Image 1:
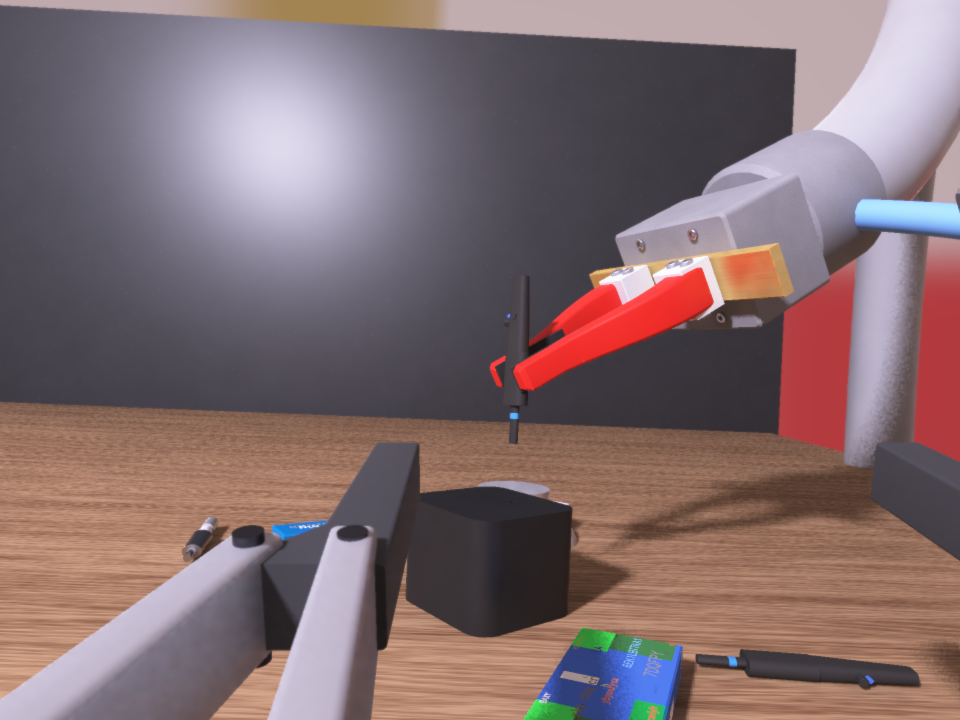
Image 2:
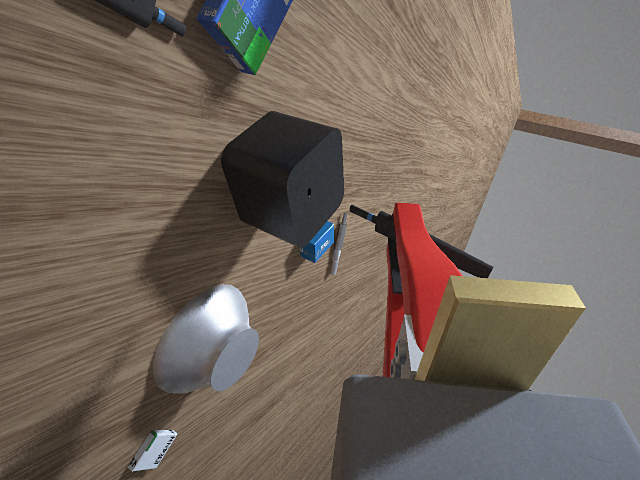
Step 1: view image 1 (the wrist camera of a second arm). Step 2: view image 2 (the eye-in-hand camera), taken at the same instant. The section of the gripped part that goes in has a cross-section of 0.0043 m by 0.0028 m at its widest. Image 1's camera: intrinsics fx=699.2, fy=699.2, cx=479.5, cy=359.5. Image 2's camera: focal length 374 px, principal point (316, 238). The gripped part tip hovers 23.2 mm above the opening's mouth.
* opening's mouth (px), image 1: (515, 502)
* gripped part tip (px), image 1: (513, 443)
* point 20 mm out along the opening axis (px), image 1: (517, 452)
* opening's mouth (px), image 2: (309, 192)
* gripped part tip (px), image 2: (350, 208)
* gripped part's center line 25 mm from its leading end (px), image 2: (397, 230)
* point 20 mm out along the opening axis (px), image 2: (343, 204)
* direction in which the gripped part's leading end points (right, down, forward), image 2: [-0.80, -0.43, 0.41]
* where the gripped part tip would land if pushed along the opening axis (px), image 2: (310, 193)
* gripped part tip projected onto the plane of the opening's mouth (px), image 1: (510, 502)
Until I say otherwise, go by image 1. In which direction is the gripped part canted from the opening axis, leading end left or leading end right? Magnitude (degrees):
0 degrees
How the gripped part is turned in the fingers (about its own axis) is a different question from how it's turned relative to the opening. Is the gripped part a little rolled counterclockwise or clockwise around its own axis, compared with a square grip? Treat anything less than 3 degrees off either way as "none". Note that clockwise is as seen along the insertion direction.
counterclockwise
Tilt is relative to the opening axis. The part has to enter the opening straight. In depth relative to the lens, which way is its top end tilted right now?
Away from the lens
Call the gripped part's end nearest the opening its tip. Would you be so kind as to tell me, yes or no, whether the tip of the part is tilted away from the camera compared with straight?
No
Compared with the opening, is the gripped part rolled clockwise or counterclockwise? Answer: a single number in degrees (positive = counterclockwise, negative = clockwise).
-1
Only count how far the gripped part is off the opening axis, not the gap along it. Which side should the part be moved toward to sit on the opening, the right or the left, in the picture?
right
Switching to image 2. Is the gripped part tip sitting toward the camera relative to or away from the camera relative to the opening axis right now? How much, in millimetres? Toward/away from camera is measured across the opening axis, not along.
away, 2 mm
